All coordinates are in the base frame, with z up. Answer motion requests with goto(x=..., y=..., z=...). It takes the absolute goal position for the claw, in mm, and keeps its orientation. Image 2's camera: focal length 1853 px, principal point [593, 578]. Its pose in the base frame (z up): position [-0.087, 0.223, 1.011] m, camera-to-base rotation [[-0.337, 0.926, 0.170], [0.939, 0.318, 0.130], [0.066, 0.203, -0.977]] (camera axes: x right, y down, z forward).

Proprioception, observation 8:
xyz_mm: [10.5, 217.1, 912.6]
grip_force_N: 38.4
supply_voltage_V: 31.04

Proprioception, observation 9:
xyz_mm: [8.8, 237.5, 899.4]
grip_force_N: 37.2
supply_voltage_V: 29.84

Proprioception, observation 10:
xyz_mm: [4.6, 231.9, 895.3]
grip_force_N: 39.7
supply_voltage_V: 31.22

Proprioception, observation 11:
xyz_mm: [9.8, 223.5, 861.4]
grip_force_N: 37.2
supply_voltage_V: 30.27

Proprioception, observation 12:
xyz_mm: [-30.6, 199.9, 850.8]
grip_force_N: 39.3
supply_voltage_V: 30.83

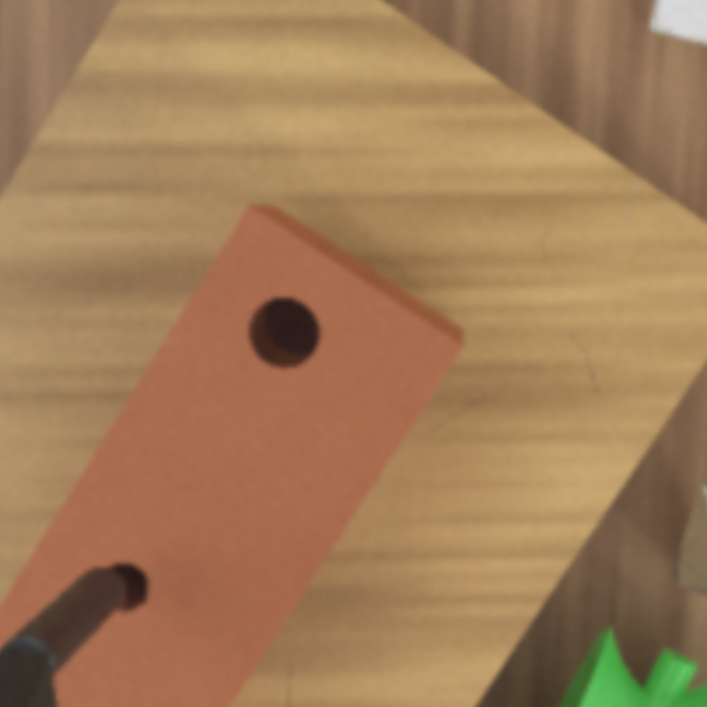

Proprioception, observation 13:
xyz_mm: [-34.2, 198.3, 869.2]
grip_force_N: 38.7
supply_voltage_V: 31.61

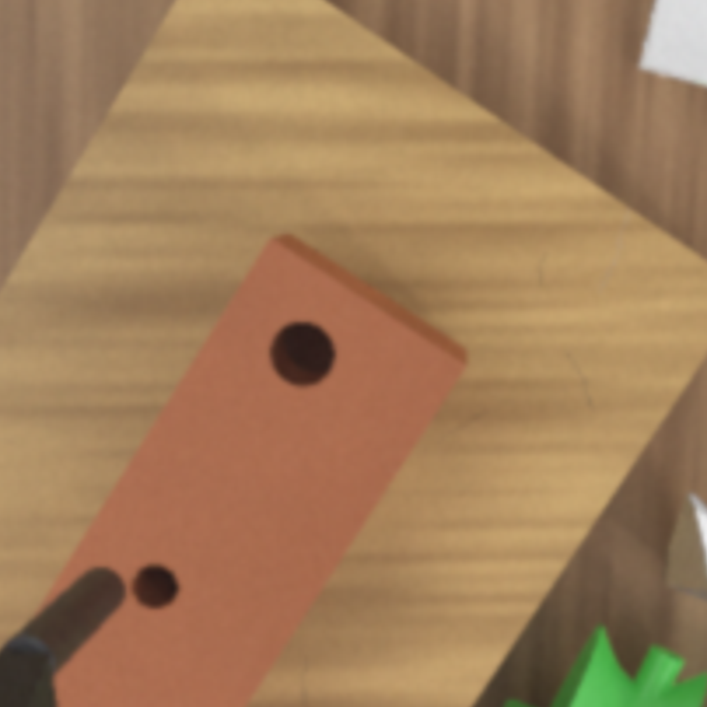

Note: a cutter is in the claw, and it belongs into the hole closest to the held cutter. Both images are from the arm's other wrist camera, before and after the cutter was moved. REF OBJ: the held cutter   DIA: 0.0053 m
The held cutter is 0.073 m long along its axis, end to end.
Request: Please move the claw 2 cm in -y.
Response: goto(x=-34.2, y=178.3, z=869.2)

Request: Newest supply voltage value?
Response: 31.61 V
